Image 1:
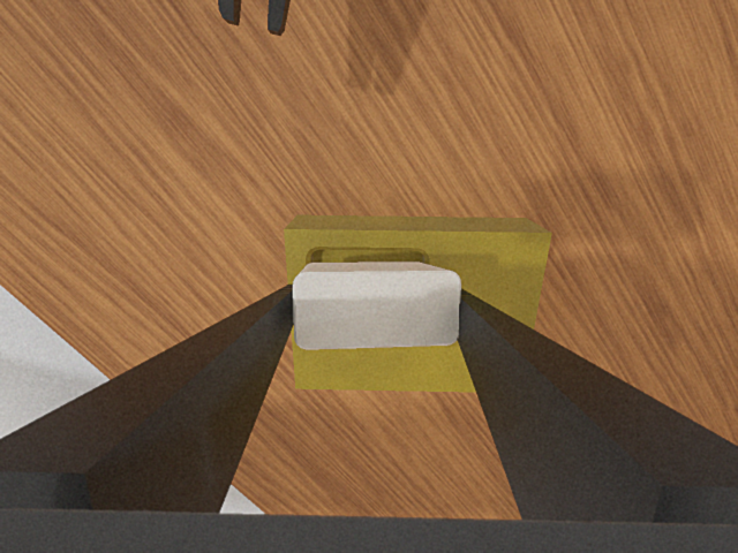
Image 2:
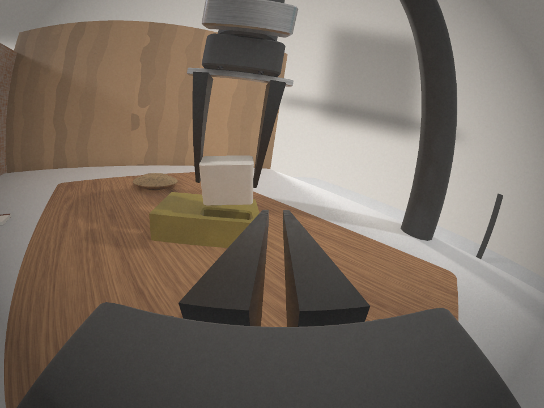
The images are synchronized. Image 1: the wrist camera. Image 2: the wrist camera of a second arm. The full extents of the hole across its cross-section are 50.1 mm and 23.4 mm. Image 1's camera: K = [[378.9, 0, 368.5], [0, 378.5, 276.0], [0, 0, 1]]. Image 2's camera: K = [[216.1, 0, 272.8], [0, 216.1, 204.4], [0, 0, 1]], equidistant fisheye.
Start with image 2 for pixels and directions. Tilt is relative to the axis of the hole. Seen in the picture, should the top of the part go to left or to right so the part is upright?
right

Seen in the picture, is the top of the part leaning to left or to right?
left

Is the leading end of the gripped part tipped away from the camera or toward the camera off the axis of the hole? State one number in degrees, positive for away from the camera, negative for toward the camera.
+15

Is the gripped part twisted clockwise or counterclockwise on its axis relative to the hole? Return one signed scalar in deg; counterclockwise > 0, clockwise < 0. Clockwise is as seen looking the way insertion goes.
0
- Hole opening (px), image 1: (367, 276)
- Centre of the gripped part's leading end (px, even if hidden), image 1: (365, 290)
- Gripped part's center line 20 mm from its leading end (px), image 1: (370, 297)
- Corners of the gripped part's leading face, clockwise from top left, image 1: (305, 264), (424, 263), (423, 314), (306, 317)
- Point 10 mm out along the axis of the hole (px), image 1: (366, 285)
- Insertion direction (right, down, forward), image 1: [0.02, -0.36, 0.93]
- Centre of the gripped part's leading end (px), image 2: (228, 199)
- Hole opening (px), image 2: (226, 213)
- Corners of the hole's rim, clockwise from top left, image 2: (204, 207), (249, 211), (251, 219), (201, 215)
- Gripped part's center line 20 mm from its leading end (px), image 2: (227, 181)
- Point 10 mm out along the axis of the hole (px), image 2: (227, 204)
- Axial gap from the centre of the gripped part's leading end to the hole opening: 15 mm
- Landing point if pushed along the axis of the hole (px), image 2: (227, 213)
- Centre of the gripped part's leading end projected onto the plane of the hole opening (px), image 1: (366, 276)
